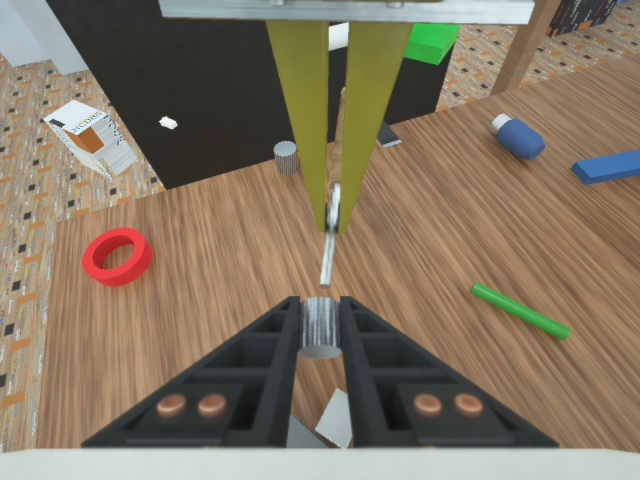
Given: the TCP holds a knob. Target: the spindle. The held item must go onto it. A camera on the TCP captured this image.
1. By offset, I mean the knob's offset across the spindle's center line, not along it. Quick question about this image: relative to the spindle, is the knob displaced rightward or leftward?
It's displaced leftward.
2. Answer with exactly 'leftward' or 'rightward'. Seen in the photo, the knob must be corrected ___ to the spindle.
rightward
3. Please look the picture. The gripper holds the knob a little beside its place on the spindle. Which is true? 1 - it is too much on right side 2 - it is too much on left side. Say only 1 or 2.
2
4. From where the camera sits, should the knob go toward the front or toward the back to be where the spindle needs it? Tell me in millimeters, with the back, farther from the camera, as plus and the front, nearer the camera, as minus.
-2.1 mm
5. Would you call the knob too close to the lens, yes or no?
No
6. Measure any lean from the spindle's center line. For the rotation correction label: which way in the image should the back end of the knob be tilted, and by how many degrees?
Left, 7°
